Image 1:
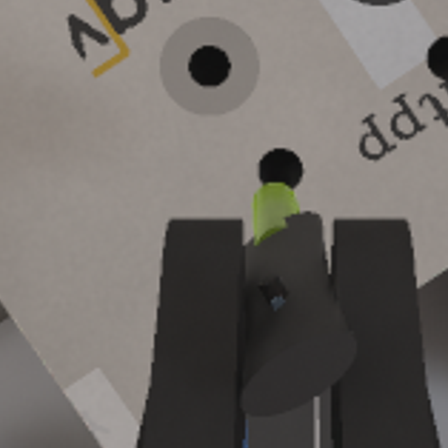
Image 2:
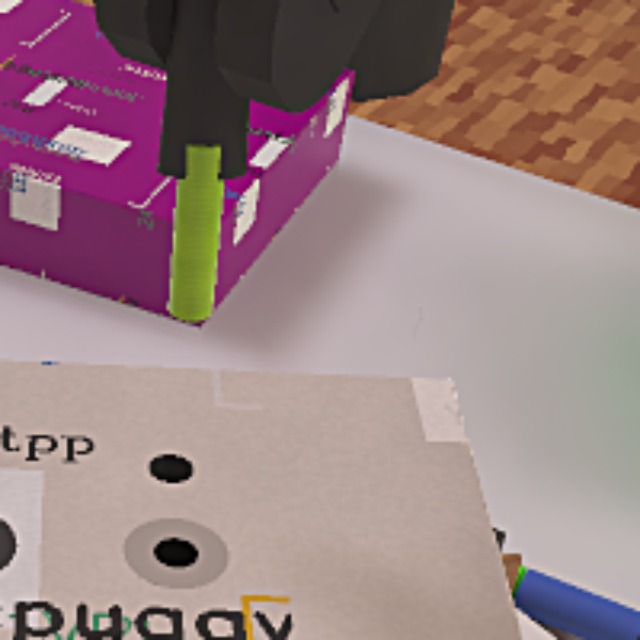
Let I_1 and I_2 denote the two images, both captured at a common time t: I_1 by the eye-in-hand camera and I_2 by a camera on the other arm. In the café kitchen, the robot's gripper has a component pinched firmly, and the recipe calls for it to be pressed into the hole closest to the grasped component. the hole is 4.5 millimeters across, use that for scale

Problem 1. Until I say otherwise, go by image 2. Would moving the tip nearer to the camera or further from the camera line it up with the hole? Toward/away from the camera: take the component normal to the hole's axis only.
further
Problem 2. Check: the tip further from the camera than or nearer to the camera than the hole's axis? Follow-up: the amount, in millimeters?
nearer, 1.0 mm
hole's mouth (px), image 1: [280, 170]
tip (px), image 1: [274, 204]
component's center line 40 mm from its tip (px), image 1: [296, 354]
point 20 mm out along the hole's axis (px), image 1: [279, 219]
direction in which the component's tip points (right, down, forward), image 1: [-0.04, -0.05, 1.00]
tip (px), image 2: [190, 310]
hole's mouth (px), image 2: [171, 468]
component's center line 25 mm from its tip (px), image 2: [212, 33]
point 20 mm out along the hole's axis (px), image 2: [193, 292]
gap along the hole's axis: 18.8 mm
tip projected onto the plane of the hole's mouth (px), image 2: [169, 475]
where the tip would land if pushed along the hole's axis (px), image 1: [276, 161]
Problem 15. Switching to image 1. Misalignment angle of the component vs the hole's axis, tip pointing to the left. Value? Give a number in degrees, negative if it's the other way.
2.3
